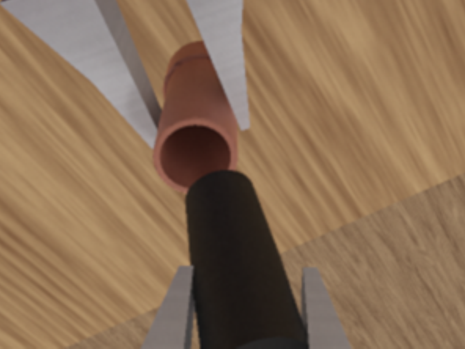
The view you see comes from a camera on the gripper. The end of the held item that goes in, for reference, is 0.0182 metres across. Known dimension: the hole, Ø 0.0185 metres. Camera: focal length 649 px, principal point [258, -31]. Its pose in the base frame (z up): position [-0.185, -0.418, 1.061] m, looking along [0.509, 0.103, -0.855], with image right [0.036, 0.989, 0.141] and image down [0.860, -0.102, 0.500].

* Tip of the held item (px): [219, 196]
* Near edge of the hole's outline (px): [197, 124]
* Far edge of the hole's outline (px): [193, 188]
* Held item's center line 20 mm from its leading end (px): [237, 274]
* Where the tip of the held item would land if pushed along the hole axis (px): [221, 142]
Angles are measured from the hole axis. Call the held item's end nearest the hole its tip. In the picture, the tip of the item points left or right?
left
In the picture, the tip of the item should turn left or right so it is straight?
right
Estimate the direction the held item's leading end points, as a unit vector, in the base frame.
[0.03, -0.09, -1.00]
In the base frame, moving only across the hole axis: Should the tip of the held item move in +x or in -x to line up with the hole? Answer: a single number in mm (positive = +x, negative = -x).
3
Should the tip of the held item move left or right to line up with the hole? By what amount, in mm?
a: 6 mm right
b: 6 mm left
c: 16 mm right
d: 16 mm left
b
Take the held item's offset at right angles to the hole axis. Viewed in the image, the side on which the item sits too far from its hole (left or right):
Right
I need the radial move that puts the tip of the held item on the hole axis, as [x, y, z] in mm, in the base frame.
[3.4, -7.0, 0.4]
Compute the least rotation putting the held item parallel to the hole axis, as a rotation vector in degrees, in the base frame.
[10, -15, 2]
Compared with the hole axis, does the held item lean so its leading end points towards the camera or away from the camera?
Towards
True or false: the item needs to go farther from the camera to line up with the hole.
True
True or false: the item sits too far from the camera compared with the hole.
False
